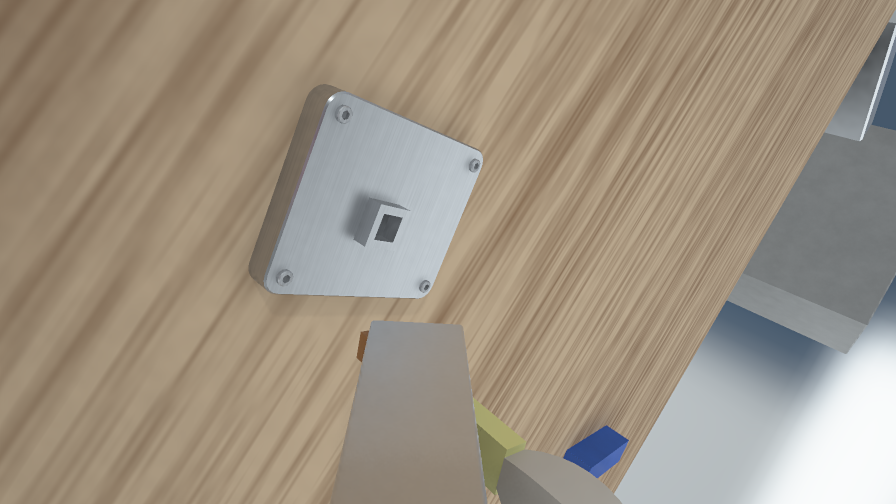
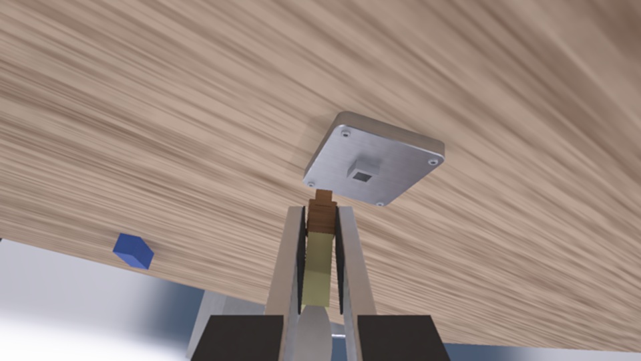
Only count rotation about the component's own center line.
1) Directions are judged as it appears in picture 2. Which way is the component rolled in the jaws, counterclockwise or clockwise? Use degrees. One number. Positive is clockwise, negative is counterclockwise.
+6

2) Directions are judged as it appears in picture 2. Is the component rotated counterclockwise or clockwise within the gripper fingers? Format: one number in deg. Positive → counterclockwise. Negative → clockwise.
-6

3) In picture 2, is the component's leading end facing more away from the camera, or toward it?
away

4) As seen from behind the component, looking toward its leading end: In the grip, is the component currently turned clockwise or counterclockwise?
clockwise
